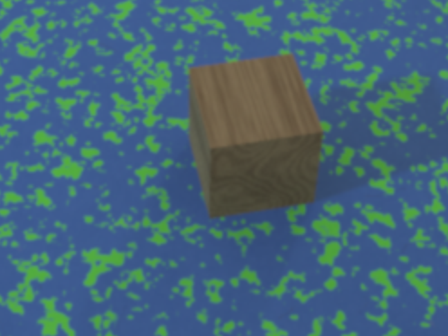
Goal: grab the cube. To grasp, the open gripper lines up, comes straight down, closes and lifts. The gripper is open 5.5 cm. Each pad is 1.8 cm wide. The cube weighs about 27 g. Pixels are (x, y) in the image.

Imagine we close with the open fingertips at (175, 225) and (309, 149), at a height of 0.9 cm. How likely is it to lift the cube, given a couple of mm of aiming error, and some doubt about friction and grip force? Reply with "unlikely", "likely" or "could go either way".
could go either way
